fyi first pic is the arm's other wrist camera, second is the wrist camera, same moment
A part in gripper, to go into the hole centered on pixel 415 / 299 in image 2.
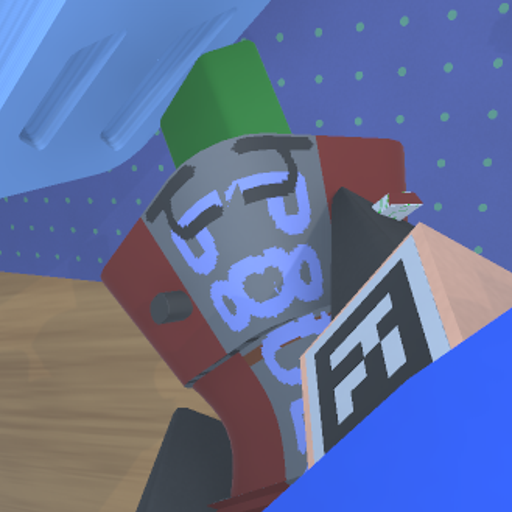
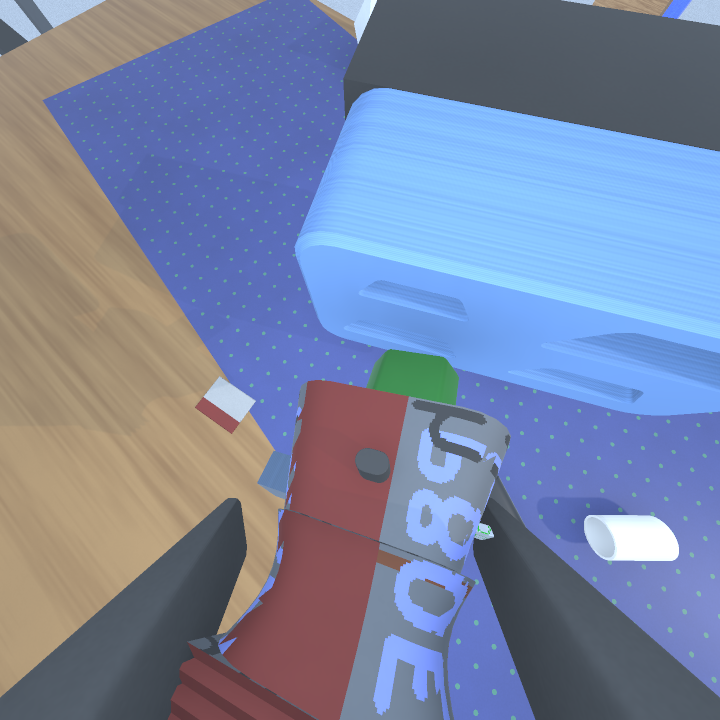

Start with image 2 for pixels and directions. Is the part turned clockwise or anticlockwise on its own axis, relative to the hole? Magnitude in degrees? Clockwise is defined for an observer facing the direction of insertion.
14.3° anticlockwise

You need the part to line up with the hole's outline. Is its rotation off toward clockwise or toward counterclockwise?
It's off toward counterclockwise.

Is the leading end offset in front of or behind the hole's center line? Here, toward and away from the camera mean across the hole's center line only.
Behind

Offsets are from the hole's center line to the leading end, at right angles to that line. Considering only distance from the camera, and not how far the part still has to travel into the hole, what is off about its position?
It is too far from the camera

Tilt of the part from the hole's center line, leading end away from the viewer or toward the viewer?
Away

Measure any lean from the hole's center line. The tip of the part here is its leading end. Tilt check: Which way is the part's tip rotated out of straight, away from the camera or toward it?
The tip is rotated 20.6° away from the camera.

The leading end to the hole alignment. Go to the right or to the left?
Left

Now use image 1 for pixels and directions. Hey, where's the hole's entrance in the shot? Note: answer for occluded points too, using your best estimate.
(63, 96)

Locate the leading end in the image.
(196, 91)

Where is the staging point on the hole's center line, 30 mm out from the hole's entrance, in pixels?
(171, 249)

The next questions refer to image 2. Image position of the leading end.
(415, 361)

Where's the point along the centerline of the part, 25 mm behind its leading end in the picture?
(398, 432)

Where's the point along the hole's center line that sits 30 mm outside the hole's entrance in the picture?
(384, 423)

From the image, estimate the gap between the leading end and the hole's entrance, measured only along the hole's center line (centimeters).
0.65

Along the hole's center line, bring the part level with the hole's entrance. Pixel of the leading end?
(420, 342)

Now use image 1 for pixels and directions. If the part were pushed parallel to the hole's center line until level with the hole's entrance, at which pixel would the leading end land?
(176, 62)
